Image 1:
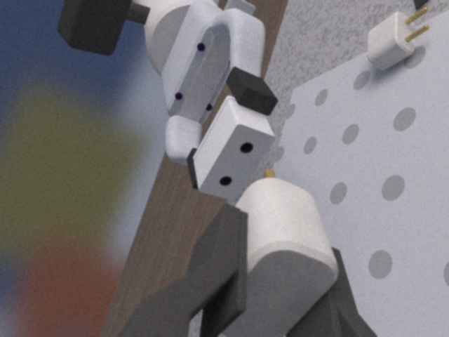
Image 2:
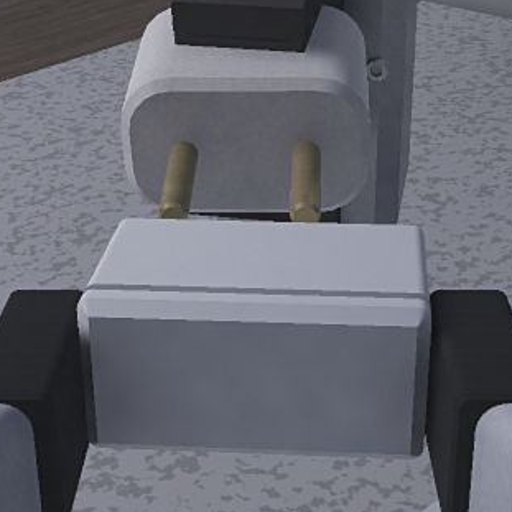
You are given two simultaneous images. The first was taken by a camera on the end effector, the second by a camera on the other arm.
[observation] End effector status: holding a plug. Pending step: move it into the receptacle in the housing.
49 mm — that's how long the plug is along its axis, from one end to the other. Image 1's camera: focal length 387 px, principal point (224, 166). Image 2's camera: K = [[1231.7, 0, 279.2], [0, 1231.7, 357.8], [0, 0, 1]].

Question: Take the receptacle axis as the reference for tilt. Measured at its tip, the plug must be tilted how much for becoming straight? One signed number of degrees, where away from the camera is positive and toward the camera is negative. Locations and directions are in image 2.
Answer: -10°
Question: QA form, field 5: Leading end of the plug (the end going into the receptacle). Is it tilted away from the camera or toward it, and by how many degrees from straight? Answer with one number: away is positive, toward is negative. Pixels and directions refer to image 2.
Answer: 10°
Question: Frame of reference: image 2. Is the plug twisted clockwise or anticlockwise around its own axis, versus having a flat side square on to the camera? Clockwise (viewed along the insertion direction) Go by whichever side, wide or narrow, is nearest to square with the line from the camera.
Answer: clockwise
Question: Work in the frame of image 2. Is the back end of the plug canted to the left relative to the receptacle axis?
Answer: yes
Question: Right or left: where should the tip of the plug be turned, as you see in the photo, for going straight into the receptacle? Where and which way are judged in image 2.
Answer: left
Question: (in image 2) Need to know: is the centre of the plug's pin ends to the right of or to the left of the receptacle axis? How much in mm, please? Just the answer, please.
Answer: left, 6.3 mm
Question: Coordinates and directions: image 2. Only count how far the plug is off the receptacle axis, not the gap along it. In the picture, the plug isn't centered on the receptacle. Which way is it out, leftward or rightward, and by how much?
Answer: Leftward, 6.3 mm
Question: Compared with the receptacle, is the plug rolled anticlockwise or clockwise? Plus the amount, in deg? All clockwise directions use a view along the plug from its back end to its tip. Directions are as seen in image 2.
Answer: 0°
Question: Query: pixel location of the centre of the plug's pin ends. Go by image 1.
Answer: (255, 192)
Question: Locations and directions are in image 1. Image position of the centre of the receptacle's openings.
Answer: (235, 165)
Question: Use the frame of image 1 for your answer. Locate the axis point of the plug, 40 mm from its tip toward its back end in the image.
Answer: (267, 274)
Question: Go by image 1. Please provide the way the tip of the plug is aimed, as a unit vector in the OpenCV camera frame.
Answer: [-0.01, -0.52, 0.86]
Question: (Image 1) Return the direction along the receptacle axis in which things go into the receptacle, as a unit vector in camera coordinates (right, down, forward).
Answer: [-0.17, -0.61, 0.77]
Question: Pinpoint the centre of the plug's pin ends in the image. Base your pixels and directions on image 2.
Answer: (239, 217)
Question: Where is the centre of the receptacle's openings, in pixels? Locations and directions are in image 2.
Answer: (270, 291)
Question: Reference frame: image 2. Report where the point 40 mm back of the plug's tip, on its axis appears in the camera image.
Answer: (251, 91)
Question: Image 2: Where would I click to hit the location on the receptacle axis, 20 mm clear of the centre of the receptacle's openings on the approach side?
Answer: (281, 232)
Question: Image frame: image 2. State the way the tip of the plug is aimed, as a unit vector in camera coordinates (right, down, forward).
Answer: [-0.03, 0.62, -0.78]
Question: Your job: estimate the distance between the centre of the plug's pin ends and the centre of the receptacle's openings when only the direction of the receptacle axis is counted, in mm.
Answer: 24.8 mm
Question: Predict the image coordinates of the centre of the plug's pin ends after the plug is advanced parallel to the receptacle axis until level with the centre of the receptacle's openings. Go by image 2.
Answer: (219, 287)
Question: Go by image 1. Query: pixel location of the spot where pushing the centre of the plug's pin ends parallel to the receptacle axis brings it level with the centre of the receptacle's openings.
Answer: (242, 153)
